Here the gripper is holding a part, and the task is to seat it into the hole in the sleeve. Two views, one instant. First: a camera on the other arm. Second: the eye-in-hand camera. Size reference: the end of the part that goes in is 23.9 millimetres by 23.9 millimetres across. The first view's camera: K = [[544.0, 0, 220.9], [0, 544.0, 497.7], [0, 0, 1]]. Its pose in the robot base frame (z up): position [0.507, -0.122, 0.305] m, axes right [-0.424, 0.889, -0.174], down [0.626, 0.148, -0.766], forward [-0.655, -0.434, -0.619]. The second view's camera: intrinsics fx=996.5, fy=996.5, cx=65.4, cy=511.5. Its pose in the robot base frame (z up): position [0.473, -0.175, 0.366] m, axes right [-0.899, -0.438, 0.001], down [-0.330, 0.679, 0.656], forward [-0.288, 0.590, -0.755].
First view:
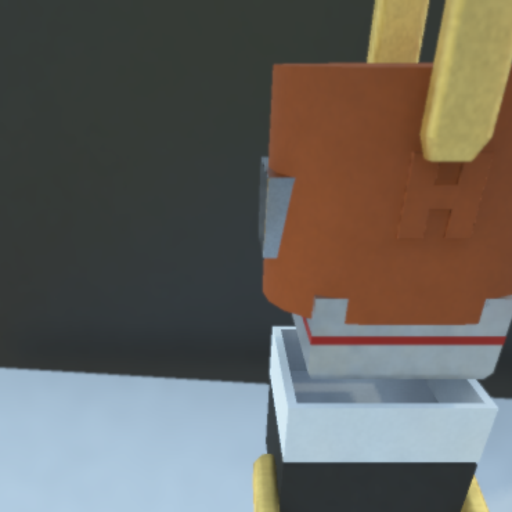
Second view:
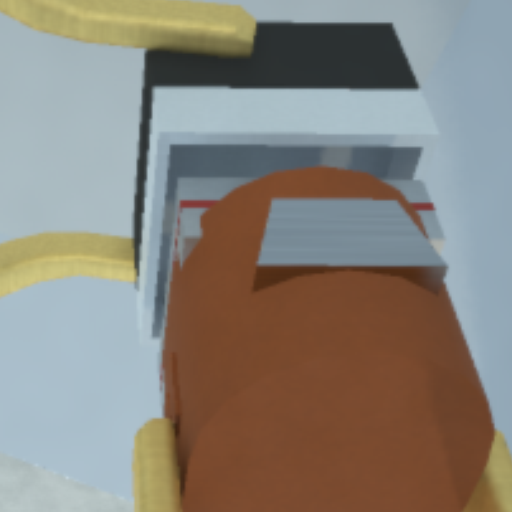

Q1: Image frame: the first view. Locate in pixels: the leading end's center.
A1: (378, 343)
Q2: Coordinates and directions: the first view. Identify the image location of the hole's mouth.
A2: (370, 362)
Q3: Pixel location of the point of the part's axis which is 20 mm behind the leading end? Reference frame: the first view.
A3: (407, 189)
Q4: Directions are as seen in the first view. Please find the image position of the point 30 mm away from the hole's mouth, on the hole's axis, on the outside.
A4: (415, 121)
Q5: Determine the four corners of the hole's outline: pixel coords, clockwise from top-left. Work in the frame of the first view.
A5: (280, 329), (429, 329), (485, 403), (296, 403)
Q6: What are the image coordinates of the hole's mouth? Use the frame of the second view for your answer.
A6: (275, 250)
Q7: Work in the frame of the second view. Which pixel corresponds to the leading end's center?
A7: (277, 272)
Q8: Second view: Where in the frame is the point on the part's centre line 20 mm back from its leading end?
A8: (304, 404)
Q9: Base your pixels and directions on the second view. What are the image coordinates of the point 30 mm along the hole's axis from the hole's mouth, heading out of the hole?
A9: (317, 455)
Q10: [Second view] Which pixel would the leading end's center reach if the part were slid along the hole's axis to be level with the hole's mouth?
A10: (274, 254)
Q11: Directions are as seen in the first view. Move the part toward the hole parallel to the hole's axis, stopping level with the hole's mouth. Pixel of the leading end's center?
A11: (374, 362)
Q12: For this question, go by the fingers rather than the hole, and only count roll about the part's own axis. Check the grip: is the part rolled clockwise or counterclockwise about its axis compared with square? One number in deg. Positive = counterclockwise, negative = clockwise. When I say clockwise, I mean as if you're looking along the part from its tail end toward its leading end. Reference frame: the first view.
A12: 0
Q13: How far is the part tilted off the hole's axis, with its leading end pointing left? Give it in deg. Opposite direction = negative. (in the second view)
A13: 0
